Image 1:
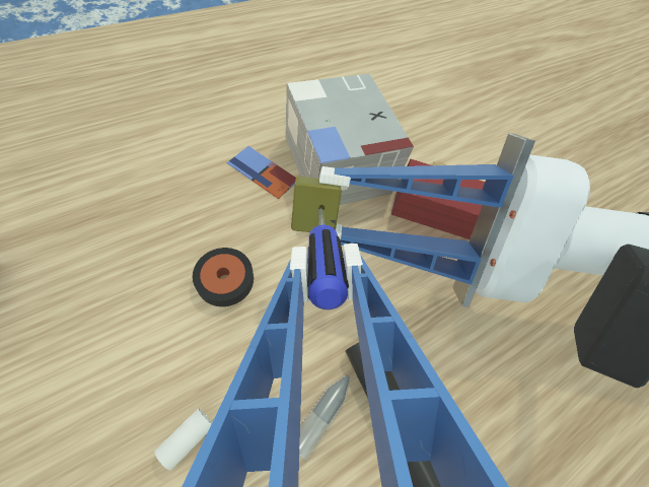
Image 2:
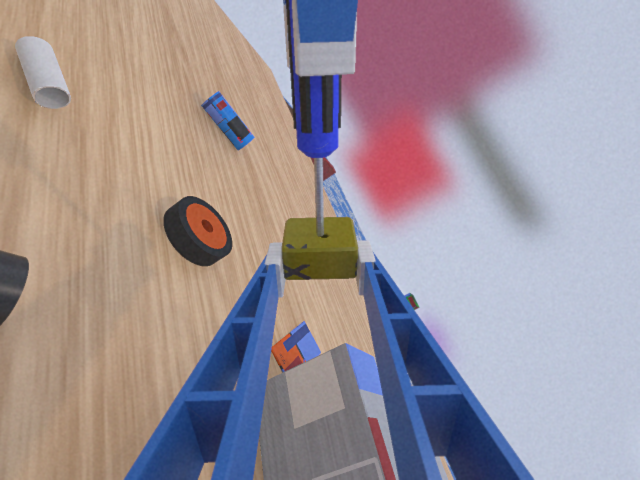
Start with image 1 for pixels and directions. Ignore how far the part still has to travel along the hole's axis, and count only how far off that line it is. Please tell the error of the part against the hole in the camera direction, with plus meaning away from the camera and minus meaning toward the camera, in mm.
+1.7 mm
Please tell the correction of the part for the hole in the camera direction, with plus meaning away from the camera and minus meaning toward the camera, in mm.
-1.7 mm
